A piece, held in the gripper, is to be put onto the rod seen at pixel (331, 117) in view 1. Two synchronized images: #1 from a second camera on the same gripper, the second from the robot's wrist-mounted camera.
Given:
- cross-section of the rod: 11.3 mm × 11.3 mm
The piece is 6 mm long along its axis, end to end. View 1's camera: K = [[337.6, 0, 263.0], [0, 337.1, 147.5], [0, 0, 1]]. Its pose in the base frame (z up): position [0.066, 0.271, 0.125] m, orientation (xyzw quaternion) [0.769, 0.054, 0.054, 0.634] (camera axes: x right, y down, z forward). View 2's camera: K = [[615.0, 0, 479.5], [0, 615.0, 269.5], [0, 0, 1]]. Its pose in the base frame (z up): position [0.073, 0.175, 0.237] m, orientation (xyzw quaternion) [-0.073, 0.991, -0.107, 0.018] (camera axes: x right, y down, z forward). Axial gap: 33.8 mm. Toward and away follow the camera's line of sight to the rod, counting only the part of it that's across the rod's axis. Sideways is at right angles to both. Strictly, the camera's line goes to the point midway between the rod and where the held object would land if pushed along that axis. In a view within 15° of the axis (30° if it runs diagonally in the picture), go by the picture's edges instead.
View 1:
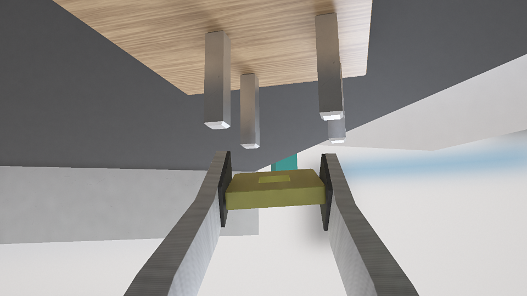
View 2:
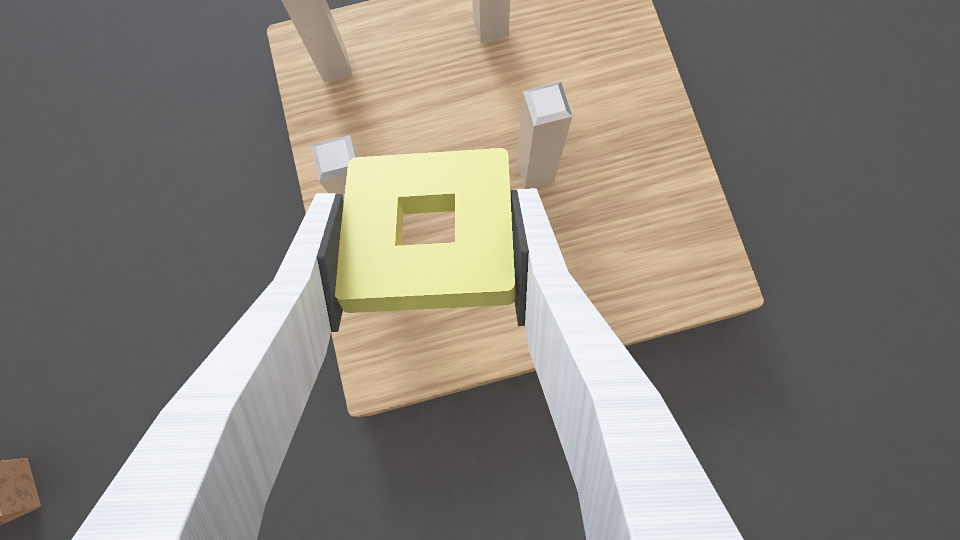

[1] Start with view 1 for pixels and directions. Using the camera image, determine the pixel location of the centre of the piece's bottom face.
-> (274, 178)
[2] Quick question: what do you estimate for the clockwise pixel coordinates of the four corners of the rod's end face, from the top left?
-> (322, 116), (339, 114), (340, 119), (324, 120)
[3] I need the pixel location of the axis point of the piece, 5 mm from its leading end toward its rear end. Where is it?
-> (275, 191)
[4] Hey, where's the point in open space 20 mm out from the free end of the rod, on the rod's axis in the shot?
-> (334, 156)
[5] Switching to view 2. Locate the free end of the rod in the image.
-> (333, 155)
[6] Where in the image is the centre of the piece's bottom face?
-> (430, 235)
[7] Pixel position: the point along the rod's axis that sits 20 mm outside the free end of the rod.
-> (312, 123)
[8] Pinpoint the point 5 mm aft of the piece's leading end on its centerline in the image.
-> (426, 222)
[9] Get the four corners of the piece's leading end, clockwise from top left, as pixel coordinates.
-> (355, 175), (508, 166), (516, 305), (341, 314)
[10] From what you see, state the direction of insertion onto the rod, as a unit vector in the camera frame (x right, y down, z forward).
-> [0.02, 0.22, 0.98]
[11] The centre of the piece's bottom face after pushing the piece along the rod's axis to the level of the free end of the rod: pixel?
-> (442, 270)
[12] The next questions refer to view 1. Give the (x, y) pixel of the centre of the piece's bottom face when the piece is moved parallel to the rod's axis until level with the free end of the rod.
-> (272, 96)
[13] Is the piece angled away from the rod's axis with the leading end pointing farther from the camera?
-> No
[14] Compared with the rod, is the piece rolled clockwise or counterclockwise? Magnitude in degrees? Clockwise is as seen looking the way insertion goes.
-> Clockwise, 13°
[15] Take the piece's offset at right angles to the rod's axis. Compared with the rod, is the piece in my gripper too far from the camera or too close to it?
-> It's too close to the camera.
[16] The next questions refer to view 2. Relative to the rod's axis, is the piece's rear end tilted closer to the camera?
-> No
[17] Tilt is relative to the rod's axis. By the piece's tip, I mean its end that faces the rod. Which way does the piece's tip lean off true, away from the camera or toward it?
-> Toward
